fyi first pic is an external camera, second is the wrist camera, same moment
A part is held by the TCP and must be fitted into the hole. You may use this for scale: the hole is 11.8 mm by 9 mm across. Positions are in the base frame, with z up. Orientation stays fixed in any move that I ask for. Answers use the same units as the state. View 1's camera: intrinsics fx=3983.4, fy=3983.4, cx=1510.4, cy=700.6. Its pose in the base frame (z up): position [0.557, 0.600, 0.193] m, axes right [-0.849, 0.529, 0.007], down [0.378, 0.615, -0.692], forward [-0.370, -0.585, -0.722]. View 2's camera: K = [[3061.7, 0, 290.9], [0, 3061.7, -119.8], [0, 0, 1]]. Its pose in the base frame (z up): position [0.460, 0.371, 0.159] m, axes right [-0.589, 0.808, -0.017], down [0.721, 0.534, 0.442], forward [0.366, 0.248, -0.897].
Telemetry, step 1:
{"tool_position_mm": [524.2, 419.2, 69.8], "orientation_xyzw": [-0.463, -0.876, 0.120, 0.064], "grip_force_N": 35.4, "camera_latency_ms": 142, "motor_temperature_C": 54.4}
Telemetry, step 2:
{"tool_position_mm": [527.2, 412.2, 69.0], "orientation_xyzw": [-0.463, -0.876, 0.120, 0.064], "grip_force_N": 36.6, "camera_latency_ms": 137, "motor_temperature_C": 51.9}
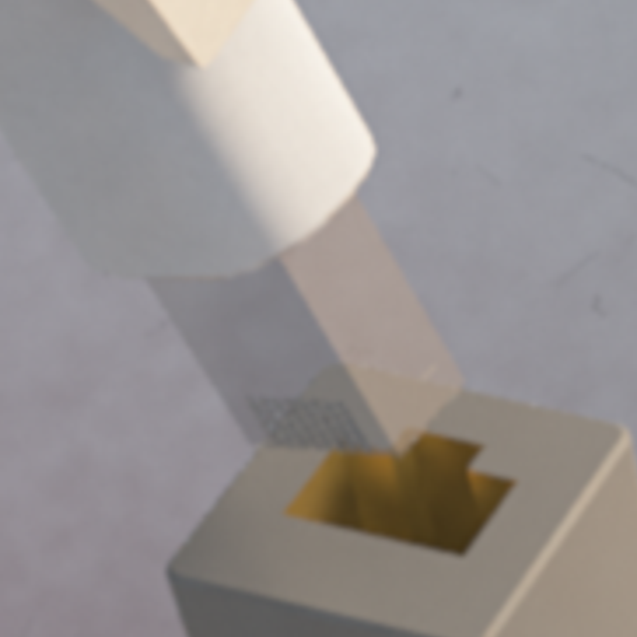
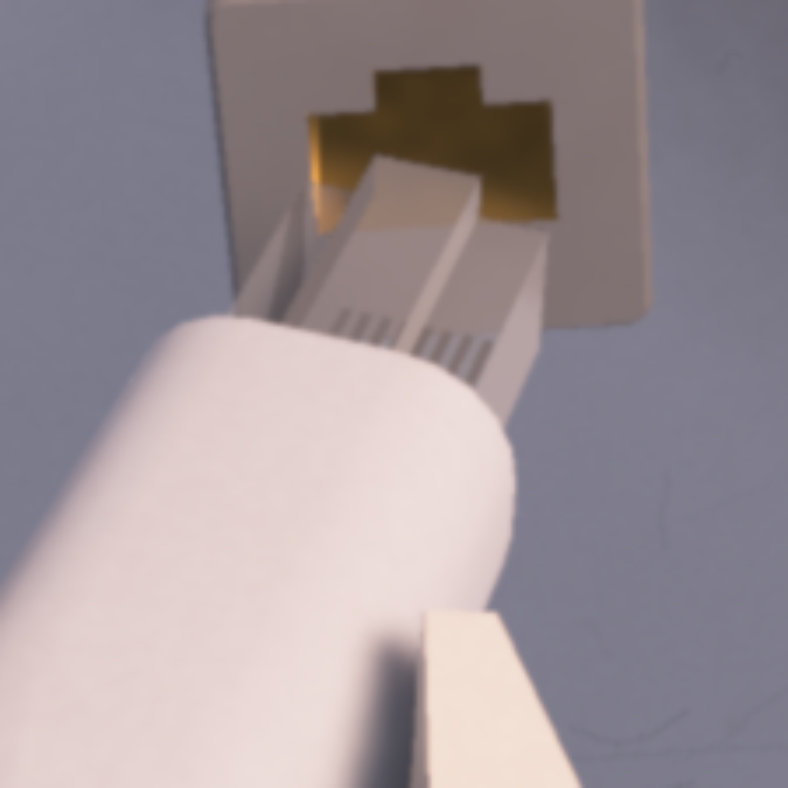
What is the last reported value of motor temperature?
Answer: 51.9 C
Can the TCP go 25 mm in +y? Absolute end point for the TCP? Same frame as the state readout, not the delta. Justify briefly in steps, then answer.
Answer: Now at [527.2, 412.2, 69.0]
Move by [0.0, 25.0, 0.0]
x: 527.2 + 0.0 = 527.2
y: 412.2 + 25.0 = 437.2
z: 69.0 + 0.0 = 69.0
So: [527.2, 437.2, 69.0]
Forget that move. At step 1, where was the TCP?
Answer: [524.2, 419.2, 69.8]
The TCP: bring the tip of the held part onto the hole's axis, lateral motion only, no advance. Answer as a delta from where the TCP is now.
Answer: [-1.1, -0.1, 0.0]
